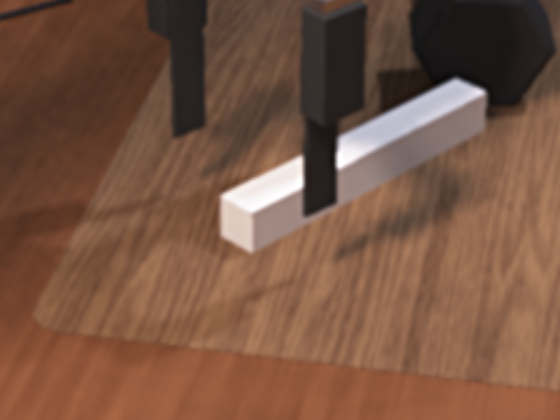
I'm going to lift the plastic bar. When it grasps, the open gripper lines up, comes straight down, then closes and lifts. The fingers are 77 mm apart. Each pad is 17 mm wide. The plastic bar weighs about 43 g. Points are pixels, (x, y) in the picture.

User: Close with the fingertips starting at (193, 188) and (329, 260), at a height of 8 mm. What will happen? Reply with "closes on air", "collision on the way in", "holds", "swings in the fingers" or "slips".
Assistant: holds
